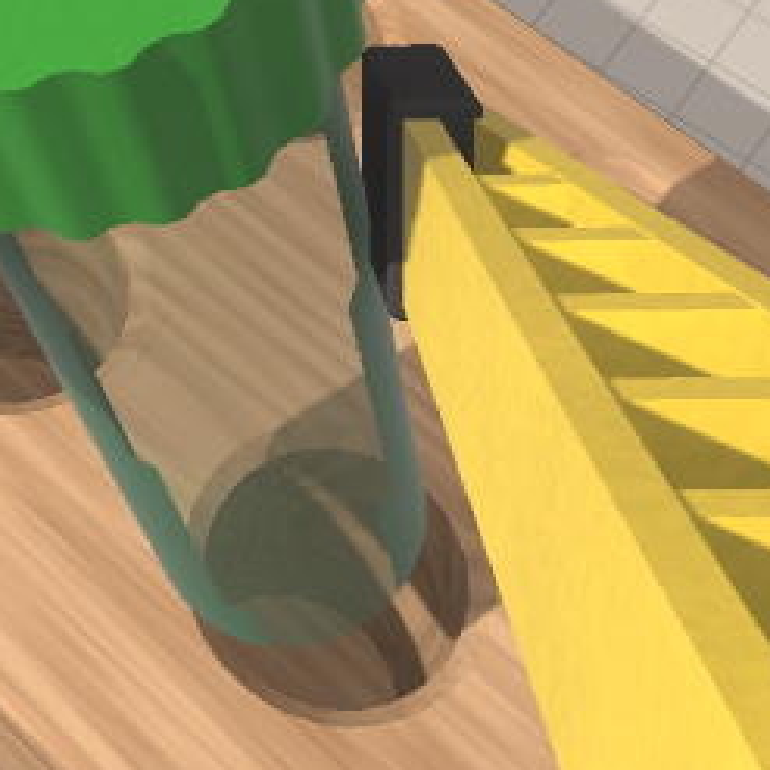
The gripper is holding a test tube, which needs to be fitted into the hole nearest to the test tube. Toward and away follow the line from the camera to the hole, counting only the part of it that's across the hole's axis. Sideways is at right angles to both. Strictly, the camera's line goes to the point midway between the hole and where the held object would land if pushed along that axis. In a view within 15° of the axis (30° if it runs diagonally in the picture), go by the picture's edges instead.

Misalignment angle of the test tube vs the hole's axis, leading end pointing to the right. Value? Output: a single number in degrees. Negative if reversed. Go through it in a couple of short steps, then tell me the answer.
Leading end at (289, 512)
50 mm back along its center line: (192, 247)
If it were straight, that would be at (379, 219)
The difference has a component of 165.6 px to the left
At about 15.34 px/mm, that's 165.6 / 15.34 = 10.8 mm
Its back end leans asin(10.8 / 50) = 12° that way, so its leading end points to the right
So: 12

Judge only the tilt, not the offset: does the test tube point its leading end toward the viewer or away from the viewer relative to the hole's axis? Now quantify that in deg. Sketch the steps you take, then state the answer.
Leading end at (289, 512)
50 mm back along its center line: (192, 247)
If it were straight, that would be at (379, 219)
The difference has a component of 77.7 px toward the viewer
At about 13.2 px/mm, that's 77.7 / 13.2 = 5.9 mm
Its back end leans asin(5.9 / 50) = 7° that way, so its leading end points away from the viewer
So: 7° away

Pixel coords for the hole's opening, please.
(339, 566)

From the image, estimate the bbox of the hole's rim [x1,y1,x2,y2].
[205, 440, 473, 702]

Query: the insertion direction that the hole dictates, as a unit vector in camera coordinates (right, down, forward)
[-0.04, 0.60, 0.80]

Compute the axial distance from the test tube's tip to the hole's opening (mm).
11.4

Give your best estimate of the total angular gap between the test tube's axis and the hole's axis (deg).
14
